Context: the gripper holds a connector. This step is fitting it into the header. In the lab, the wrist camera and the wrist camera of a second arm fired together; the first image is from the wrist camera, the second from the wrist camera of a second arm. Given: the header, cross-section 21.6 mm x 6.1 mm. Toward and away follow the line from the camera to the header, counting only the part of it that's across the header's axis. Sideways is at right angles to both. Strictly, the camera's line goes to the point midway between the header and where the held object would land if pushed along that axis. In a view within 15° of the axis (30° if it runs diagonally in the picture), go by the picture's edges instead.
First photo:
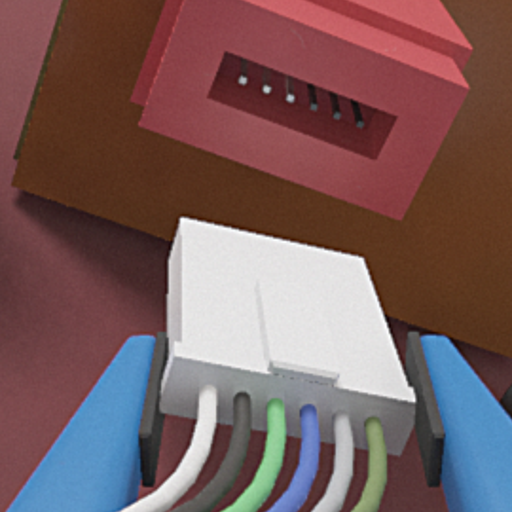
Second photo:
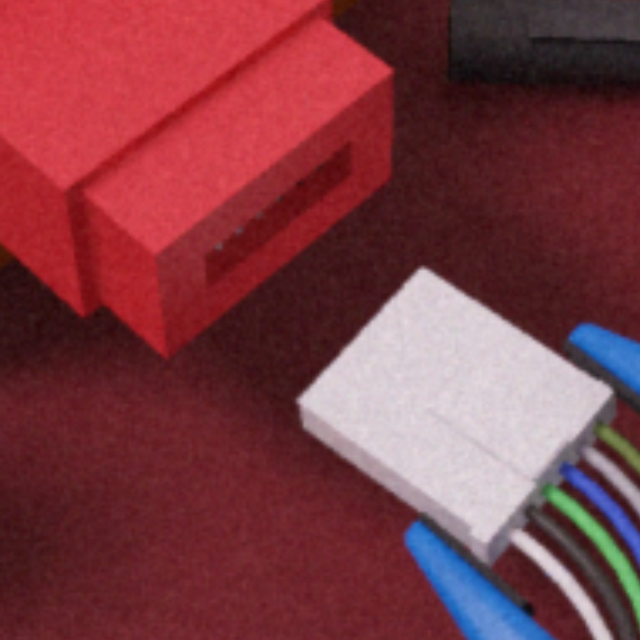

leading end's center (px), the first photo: [266, 258]
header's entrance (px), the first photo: [302, 107]
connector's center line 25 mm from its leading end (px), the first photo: [290, 401]
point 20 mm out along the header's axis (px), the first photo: [310, 180]
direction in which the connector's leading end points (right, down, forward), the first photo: [-0.08, -0.42, 0.91]
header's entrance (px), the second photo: [280, 214]
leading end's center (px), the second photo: [362, 345]
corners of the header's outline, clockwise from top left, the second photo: [204, 255], [352, 139], [352, 174], [207, 290]
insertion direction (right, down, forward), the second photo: [-0.71, -0.51, 0.49]
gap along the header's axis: 11 mm
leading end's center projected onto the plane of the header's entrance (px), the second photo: [291, 286]
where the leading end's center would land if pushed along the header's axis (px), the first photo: [266, 212]

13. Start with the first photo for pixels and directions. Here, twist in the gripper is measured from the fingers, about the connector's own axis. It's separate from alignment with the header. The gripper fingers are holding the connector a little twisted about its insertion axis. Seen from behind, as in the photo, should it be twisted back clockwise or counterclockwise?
Counterclockwise

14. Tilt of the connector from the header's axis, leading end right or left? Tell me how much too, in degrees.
left, 4.8°

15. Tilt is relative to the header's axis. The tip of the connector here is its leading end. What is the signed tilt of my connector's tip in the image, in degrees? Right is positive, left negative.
-4.8°

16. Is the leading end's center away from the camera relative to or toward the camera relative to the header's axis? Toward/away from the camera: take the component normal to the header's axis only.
away

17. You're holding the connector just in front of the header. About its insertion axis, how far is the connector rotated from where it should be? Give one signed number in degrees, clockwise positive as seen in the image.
-5.0°

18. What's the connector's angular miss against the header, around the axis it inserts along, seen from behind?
5.0 degrees counterclockwise
